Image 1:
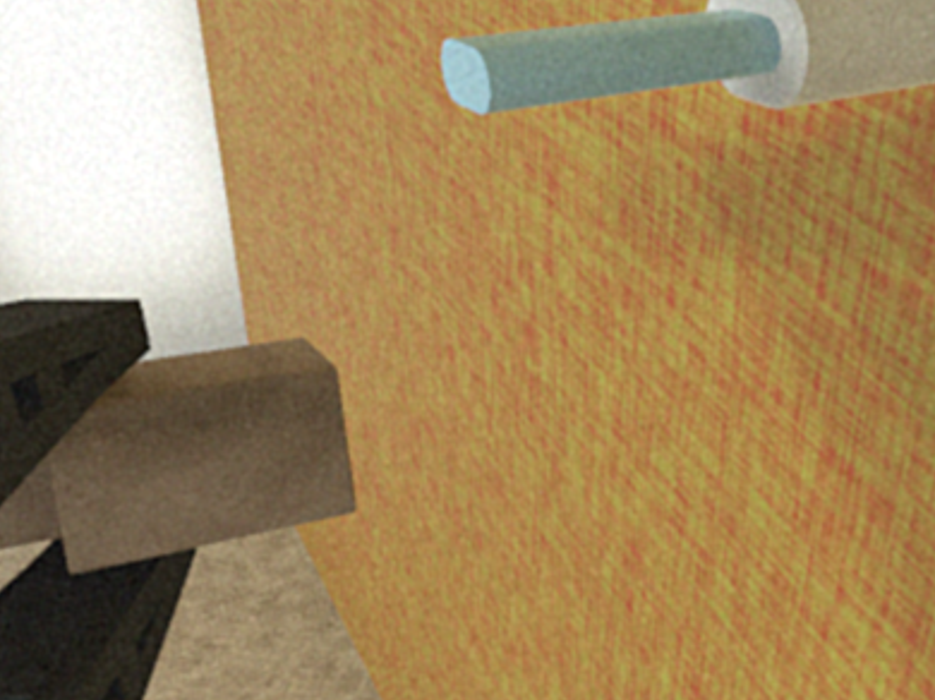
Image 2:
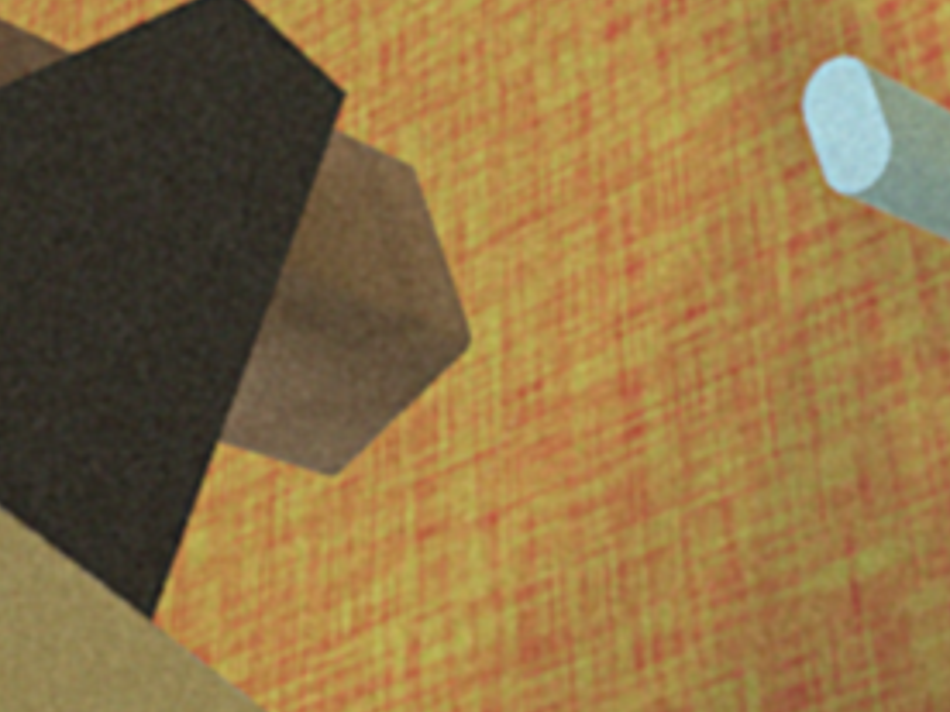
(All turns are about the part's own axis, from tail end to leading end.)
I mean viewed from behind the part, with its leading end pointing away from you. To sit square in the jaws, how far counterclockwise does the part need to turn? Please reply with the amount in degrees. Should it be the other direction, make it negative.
-13
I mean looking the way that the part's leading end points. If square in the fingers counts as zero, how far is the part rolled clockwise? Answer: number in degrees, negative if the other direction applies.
-13
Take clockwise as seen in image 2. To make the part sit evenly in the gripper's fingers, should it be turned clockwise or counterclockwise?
clockwise
